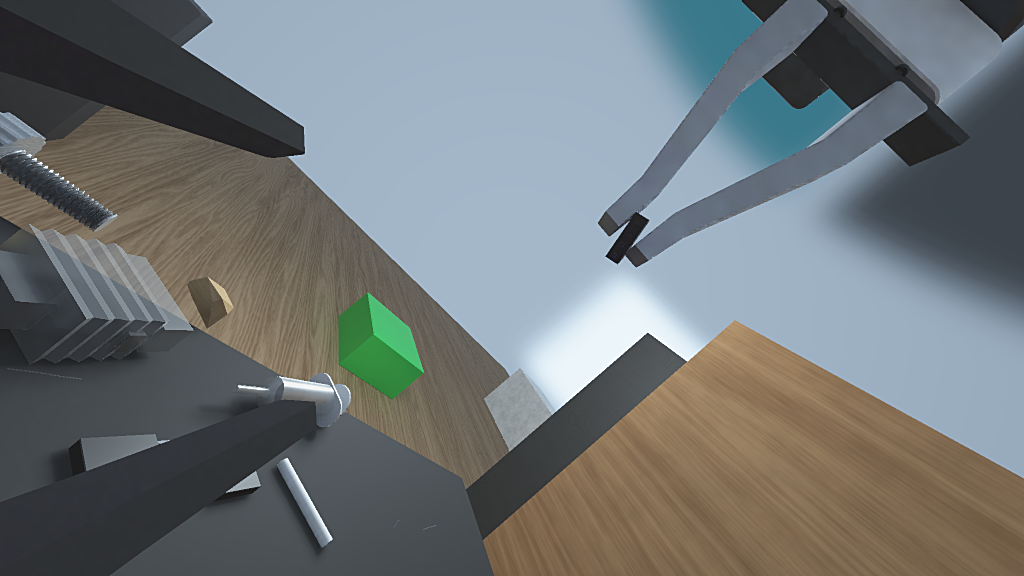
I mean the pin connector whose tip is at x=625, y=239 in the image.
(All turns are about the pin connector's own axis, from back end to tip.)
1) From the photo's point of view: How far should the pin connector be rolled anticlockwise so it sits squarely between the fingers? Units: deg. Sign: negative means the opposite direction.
-16.5
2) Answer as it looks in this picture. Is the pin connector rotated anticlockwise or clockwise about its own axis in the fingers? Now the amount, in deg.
Anticlockwise, 16.5°
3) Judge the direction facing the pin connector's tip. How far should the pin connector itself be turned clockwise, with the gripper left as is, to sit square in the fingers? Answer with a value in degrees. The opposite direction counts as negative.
16.5
